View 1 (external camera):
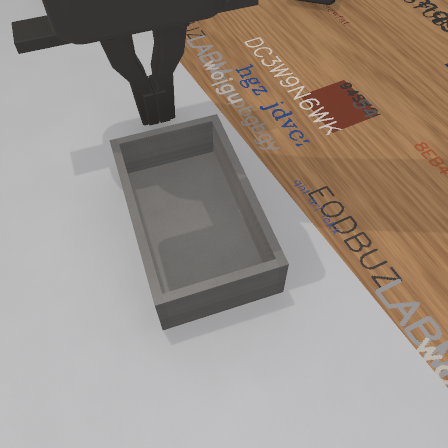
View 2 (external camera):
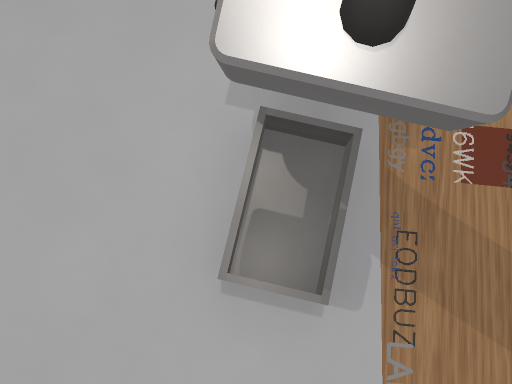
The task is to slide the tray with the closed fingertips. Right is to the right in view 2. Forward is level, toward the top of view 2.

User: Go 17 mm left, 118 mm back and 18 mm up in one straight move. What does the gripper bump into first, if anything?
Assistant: The tray
